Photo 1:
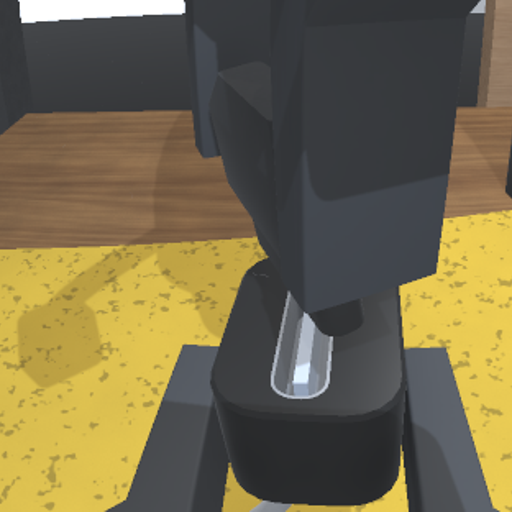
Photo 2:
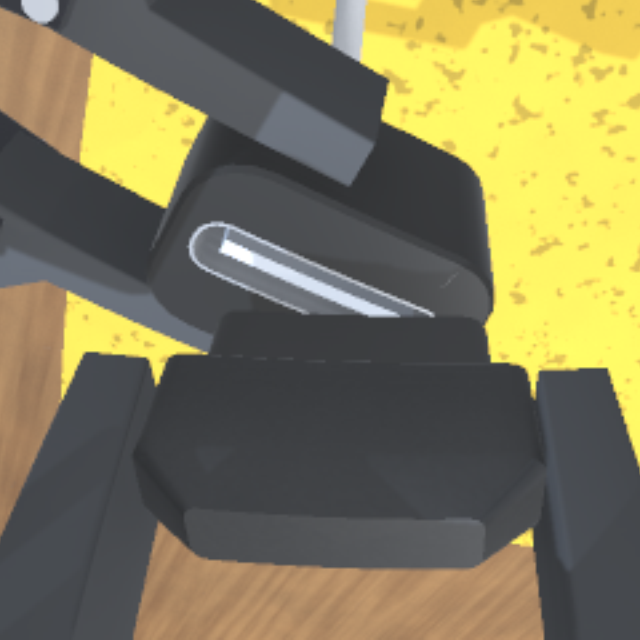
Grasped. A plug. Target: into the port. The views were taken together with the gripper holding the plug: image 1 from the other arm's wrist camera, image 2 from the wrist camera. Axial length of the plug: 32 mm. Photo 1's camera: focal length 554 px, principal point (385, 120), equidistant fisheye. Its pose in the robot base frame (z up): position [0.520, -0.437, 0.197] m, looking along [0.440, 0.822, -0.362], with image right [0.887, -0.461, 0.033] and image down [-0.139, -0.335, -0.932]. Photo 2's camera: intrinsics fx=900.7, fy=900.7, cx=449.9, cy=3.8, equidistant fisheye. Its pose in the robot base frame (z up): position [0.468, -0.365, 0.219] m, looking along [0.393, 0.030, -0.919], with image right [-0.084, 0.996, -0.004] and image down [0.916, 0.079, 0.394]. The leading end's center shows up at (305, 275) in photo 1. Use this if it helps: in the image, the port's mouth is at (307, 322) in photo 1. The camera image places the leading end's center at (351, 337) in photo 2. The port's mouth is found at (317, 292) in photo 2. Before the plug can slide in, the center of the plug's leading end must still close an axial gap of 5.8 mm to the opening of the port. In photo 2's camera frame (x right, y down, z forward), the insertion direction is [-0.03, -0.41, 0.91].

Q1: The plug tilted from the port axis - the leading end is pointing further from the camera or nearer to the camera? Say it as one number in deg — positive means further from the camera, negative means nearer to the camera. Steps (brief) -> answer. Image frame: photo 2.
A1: If it were straight, the plug would be seen about 45° from end-on
It's seen about 37° from end-on
Its back end leans 45 - 37 = 8° nearer to the camera, so its leading end points further from the camera
Final answer: 8
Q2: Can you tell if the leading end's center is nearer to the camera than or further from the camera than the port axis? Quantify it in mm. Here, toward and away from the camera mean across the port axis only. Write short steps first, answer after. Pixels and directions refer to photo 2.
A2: Photo 2: leading end at (351, 337), port at (317, 292)
Photo 1: leading end at (305, 275), port at (307, 322)
Let g be the gap along the axis, d the offset away from photo 2's camera, and s the offset to the right in photo 2
s ≈ 4.5 mm
In photo 2 it looks 4.8 mm out along the axis: 0.68 g + 0.73 d - 0.02 s = 4.8
In photo 1 it looks 0.0 mm across the axis (right is positive): 0.97 d - 0.26 s = 0.0
Solving: g = 5.9 mm, d = 1.2 mm
Final answer: Further, 1.2 mm
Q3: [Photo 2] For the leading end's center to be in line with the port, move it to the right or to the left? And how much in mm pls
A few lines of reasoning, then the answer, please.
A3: Leading end at (351, 337), port at (317, 292)
Gap along the axis ≈ 5.8 mm
Pushed straight in, it lands at (353, 303)
Its miss has a component of 37.6 px to the right
Scale that way ≈ 8.32 px/mm
Offset = 37.6 / 8.32 = 4.5 mm
Final answer: Left, 4.5 mm
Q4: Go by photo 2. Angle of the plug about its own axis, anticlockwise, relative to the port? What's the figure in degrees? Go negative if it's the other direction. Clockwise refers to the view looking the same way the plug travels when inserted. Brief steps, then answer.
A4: Across its leading end, its midline runs from (218, 331) to (486, 338)
Matched to the port, that would run from (229, 279) to (467, 387)
So it's rolled about 29° anticlockwise
Final answer: 29
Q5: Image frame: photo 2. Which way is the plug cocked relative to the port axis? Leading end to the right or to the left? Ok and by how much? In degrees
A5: Right, 1°
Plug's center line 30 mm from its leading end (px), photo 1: (266, 98)
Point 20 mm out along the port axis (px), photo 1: (302, 211)
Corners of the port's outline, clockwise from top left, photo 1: (296, 266), (336, 267), (324, 397), (270, 394)
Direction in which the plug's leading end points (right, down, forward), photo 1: [0.11, 0.91, 0.39]
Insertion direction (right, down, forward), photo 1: [-0.03, 0.95, 0.32]
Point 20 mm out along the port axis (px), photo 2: (302, 419)
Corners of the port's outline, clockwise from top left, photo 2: (208, 217), (446, 321), (417, 355), (185, 258)
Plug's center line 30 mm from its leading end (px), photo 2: (334, 529)
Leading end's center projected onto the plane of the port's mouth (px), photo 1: (307, 304)
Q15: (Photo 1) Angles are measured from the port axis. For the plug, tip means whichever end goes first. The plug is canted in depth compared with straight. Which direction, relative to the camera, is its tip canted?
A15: Away from the camera
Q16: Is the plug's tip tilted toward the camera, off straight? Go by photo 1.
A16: No.
